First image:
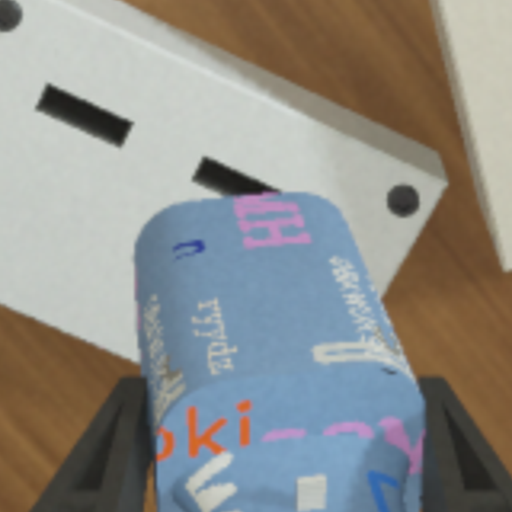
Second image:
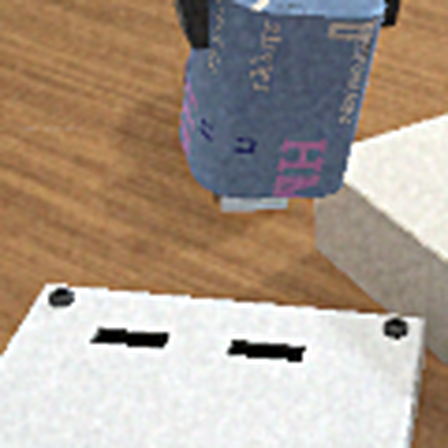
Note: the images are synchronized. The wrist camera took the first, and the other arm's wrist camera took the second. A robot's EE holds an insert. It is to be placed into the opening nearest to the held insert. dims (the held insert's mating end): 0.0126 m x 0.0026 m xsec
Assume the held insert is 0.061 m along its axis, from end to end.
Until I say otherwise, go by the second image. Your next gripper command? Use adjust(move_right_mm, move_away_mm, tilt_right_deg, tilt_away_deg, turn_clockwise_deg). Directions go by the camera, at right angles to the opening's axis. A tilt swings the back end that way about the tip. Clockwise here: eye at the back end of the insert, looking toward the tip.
adjust(1.3, -5.4, -11, 3, 27)
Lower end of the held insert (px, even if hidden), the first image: (231, 239)
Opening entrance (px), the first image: (239, 187)
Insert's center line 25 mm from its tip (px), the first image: (259, 349)
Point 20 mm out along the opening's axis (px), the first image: (234, 242)
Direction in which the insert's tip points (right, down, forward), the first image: [-0.17, -0.38, 0.91]
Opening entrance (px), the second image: (266, 350)
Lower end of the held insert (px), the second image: (252, 206)
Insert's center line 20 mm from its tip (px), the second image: (269, 115)
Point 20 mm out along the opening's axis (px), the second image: (262, 267)
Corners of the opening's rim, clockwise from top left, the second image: (233, 341), (302, 347), (299, 360), (229, 353)
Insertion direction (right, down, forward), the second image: [-0.04, 0.84, 0.54]
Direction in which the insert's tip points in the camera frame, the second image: [-0.23, 0.80, 0.56]
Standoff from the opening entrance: 30.4 mm
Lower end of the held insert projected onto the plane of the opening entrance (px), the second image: (258, 334)
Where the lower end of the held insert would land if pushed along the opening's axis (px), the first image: (238, 155)
